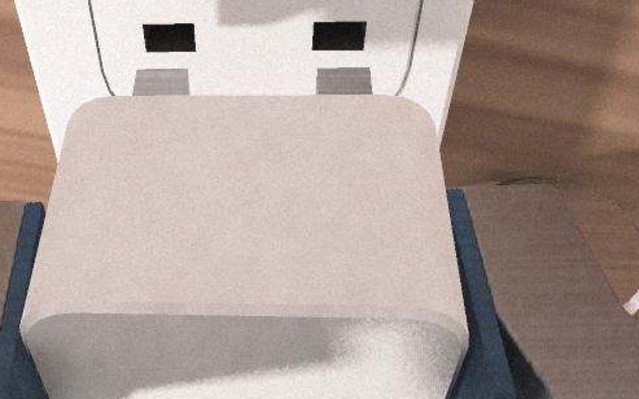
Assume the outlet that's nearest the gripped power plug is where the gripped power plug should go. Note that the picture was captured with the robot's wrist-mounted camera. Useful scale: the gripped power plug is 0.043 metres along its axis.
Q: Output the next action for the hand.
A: It's lined up and straight, so slide it straight in.

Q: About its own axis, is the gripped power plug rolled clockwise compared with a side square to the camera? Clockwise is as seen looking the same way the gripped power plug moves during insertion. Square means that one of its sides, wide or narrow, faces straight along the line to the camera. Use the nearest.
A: no

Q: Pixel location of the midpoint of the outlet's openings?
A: [253, 37]

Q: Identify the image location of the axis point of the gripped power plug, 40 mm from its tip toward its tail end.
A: [241, 353]

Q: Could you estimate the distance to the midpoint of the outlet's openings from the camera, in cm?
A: 11.2 cm

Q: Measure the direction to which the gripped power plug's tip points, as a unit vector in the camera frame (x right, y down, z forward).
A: [0.06, -0.80, 0.60]

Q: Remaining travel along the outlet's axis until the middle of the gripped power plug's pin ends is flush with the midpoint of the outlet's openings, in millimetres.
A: 8.5 mm

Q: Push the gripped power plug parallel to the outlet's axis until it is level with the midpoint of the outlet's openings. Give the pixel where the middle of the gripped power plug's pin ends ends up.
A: [253, 36]
